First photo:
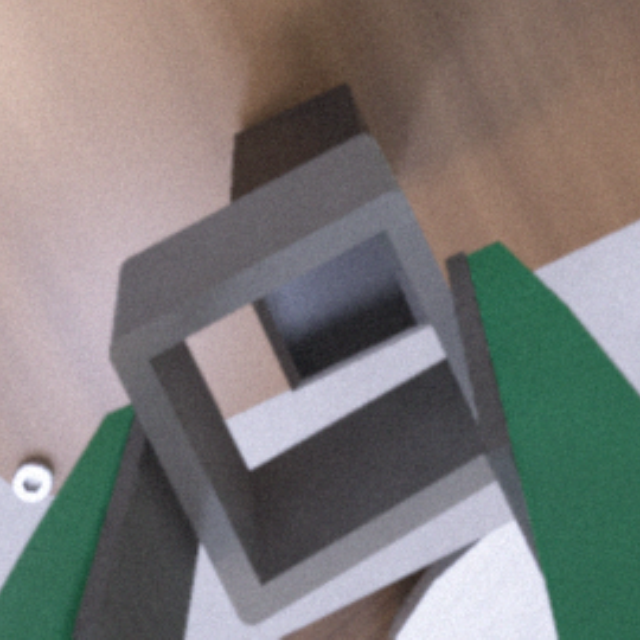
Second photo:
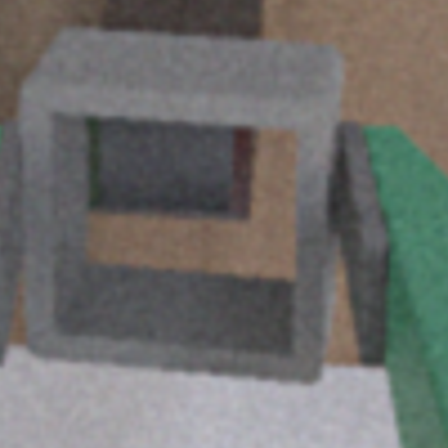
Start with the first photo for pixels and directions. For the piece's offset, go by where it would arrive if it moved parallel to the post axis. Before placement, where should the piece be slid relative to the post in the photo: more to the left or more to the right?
It should be slid more to the right.
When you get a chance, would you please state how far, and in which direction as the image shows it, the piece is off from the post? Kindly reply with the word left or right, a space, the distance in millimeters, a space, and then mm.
left 4 mm
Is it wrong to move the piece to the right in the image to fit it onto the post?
No
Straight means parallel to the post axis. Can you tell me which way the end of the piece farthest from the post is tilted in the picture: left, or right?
Right
